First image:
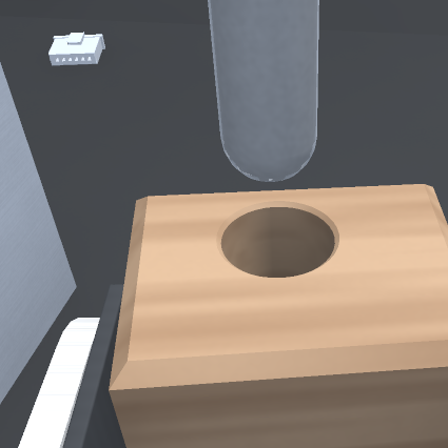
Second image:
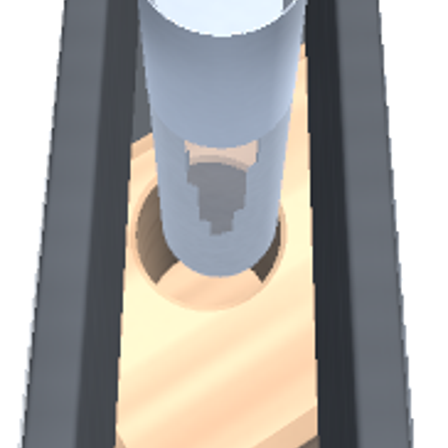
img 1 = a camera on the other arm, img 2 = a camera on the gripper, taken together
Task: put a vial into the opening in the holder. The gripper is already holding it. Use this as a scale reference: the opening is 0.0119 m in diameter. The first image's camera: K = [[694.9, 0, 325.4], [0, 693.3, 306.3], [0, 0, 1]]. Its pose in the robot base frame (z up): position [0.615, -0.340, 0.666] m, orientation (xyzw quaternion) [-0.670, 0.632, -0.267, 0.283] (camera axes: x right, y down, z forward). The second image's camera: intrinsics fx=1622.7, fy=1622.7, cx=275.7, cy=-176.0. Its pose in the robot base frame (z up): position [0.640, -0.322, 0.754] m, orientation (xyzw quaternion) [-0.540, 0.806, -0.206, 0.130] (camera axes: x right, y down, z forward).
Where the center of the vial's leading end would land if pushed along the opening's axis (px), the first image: (273, 253)
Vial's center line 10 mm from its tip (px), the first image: (266, 70)
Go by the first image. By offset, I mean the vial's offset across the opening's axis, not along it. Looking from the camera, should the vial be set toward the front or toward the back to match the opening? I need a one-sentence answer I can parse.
It should be set toward the back.
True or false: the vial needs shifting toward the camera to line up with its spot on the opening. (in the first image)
False
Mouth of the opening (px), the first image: (278, 237)
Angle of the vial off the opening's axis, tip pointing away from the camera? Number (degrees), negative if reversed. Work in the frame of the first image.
0
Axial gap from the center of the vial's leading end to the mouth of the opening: 9.6 mm
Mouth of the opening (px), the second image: (208, 231)
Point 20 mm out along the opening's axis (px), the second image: (207, 158)
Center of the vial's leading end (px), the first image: (270, 173)
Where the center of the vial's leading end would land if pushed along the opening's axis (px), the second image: (219, 263)
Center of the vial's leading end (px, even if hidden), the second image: (219, 232)
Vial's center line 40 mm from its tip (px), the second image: (221, 41)
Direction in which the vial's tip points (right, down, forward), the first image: [-0.02, 0.72, 0.70]
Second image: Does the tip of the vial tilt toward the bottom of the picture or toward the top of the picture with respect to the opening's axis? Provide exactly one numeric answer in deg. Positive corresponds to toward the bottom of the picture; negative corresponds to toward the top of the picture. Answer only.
0
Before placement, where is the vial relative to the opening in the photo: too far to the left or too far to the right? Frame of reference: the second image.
It's too far to the right.
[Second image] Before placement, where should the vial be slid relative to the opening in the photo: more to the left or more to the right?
It should be slid more to the left.
